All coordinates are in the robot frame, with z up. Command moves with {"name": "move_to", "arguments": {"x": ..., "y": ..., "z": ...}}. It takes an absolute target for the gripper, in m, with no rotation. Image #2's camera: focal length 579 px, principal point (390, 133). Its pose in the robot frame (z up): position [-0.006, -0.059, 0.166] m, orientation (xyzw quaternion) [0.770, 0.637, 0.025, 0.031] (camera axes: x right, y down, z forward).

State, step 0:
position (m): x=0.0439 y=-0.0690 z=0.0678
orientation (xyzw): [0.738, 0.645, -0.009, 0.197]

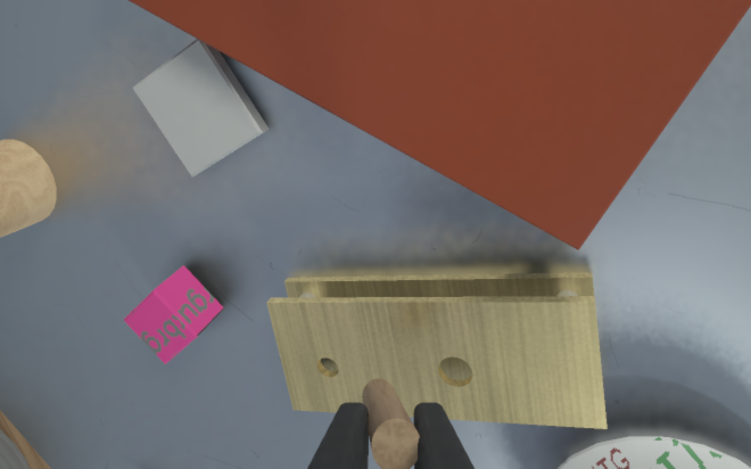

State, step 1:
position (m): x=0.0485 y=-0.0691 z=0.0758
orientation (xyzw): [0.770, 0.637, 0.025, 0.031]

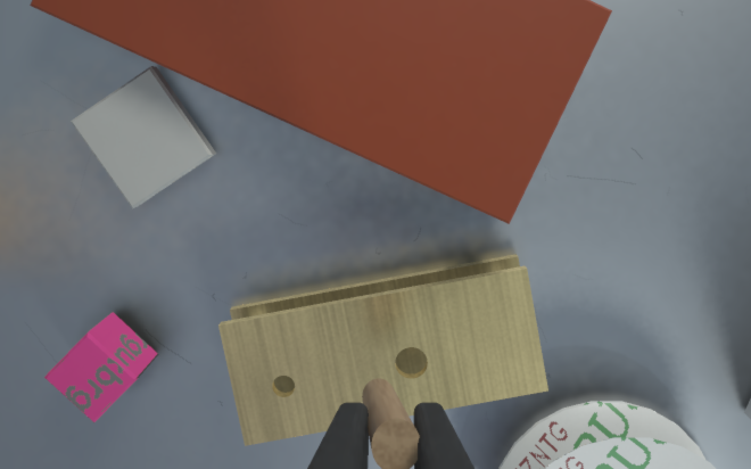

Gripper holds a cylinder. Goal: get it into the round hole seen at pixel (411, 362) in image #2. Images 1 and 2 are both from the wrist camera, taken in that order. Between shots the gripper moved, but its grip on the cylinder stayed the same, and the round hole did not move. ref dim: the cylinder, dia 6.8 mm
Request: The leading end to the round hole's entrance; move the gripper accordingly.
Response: {"name": "move_to", "arguments": {"x": 0.0507, "y": -0.0620, "z": 0.0595}}

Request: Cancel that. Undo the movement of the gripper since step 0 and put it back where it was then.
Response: {"name": "move_to", "arguments": {"x": 0.0439, "y": -0.0690, "z": 0.0678}}

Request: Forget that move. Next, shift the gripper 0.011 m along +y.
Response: {"name": "move_to", "arguments": {"x": 0.0485, "y": -0.0581, "z": 0.0758}}
